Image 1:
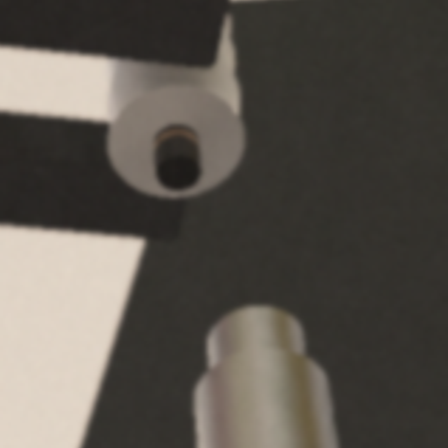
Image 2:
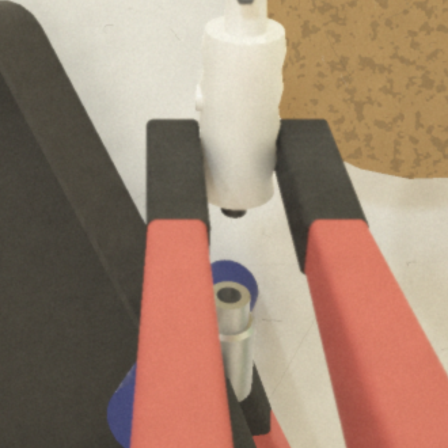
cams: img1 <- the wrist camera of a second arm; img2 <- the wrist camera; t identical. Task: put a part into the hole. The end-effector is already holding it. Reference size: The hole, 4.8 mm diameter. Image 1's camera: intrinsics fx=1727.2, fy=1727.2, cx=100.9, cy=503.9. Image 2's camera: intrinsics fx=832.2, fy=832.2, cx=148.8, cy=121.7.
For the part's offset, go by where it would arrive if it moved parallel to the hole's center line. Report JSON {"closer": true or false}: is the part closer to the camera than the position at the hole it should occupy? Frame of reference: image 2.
{"closer": true}
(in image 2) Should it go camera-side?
No.
